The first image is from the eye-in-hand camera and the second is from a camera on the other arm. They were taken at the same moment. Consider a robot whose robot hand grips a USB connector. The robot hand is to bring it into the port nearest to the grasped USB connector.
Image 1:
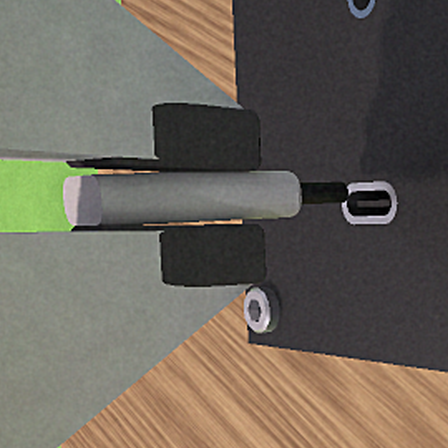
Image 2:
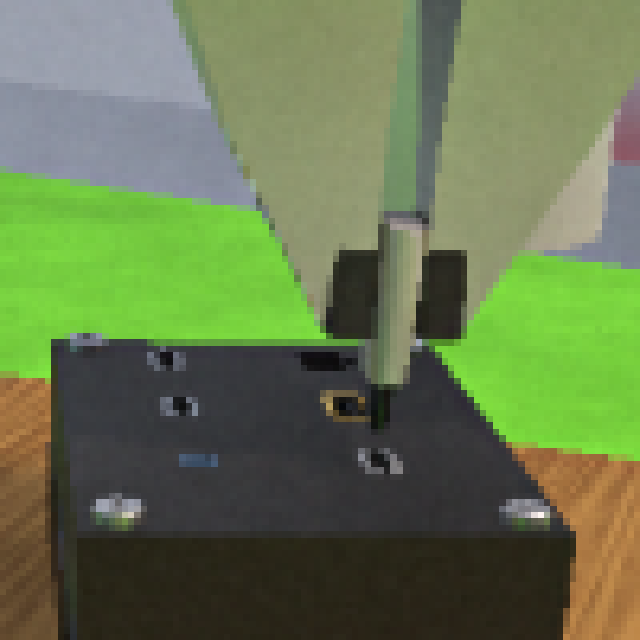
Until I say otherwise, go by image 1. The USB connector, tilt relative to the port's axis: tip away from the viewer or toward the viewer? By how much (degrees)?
toward, 4 degrees
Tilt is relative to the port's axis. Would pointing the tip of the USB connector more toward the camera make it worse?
Yes
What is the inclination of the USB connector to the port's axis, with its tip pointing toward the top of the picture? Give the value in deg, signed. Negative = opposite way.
3
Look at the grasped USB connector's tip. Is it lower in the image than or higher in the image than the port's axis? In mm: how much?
higher, 1 mm
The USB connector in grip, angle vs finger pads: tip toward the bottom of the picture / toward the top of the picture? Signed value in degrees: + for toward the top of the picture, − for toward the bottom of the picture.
3
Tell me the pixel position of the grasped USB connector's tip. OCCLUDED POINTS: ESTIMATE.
(330, 192)
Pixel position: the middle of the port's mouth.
(368, 203)
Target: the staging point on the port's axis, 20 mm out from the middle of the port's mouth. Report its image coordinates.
(221, 201)
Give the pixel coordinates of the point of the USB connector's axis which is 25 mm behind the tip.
(114, 199)
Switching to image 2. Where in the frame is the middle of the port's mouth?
(379, 462)
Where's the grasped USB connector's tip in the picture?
(374, 422)
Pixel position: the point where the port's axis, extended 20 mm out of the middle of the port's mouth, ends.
(392, 321)
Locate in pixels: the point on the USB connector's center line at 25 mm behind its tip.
(400, 244)
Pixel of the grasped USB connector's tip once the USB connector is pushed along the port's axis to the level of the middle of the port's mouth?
(371, 462)
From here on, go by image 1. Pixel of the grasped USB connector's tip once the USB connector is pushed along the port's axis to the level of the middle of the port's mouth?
(368, 193)
